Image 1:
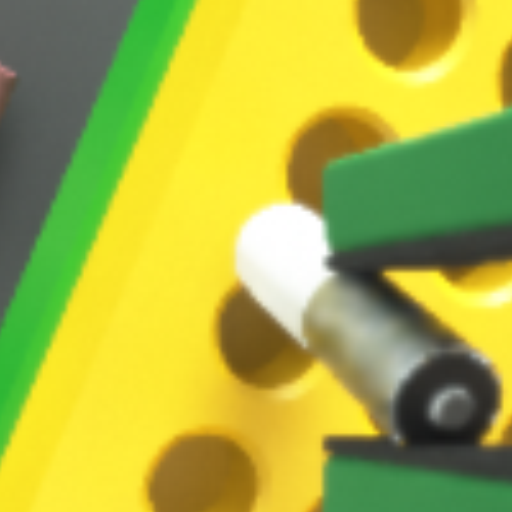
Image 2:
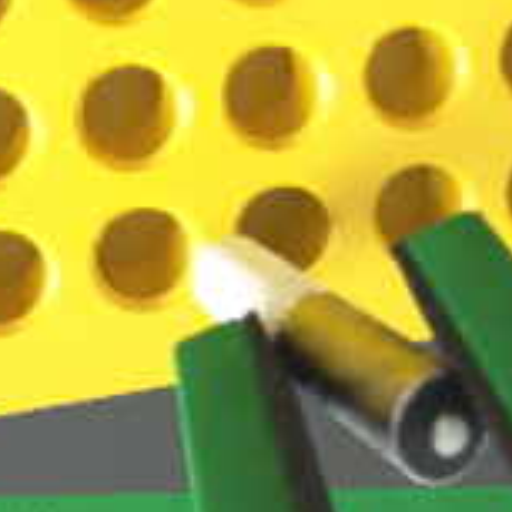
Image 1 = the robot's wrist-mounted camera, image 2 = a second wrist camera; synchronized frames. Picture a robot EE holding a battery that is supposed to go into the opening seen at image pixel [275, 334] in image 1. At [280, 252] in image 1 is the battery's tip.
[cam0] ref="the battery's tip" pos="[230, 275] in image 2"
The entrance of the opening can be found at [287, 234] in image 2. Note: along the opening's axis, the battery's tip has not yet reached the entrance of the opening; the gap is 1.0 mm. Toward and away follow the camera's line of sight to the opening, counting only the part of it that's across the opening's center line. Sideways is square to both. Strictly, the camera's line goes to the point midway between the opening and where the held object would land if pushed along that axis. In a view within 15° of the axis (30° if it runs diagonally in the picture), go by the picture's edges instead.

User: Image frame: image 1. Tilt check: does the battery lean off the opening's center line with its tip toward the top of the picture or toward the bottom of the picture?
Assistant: up
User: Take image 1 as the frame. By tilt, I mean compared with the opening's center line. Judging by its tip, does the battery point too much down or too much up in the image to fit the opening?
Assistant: up
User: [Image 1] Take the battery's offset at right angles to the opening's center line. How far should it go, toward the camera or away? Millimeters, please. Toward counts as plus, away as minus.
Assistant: -3 mm
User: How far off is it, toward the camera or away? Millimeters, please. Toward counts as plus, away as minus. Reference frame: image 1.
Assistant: +3 mm
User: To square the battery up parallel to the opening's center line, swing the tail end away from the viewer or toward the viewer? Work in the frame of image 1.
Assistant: toward
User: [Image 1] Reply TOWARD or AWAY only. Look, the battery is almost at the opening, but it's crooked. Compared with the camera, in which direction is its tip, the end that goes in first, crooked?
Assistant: TOWARD
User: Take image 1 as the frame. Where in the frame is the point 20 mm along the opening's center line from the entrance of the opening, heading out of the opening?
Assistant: [343, 366]
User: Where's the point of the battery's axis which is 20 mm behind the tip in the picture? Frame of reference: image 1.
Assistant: [346, 312]
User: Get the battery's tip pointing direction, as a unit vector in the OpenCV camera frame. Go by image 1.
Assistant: [-0.27, -0.35, 0.90]
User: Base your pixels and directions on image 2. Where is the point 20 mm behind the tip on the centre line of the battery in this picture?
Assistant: [309, 332]
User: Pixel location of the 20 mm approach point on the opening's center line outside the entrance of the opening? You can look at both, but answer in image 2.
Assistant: [347, 303]
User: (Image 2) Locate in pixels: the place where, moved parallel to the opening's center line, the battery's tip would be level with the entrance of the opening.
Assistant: [228, 271]
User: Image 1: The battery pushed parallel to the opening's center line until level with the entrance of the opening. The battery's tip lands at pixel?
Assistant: [277, 250]
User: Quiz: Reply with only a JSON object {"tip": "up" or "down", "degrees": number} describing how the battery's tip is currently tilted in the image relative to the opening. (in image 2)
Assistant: {"tip": "down", "degrees": 5}
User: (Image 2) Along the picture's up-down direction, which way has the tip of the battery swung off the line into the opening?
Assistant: Downward
